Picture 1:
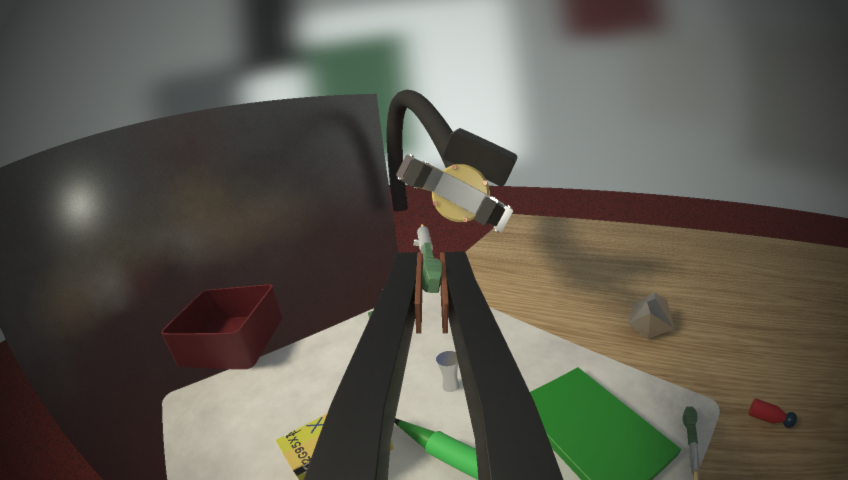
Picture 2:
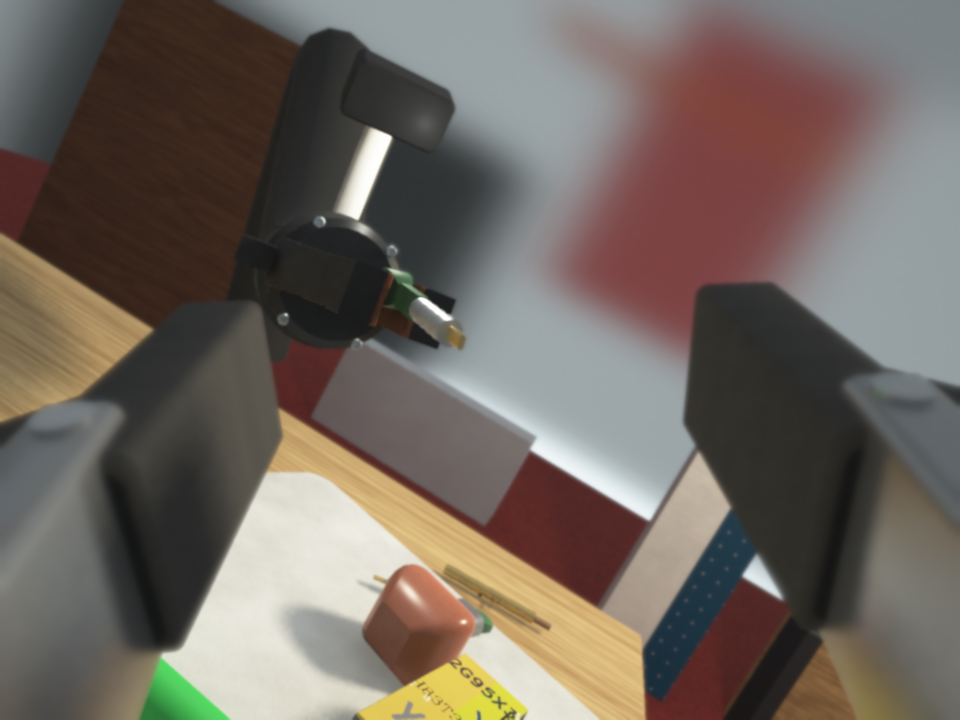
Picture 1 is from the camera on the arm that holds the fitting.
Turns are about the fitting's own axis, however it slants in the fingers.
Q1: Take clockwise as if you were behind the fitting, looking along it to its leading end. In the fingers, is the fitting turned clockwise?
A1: Yes
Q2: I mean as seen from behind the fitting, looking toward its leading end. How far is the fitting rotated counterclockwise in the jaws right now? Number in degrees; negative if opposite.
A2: -7.3
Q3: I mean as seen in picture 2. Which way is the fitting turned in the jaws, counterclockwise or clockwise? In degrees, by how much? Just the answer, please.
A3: Counterclockwise, 7.3°
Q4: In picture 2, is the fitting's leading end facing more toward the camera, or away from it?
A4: Toward
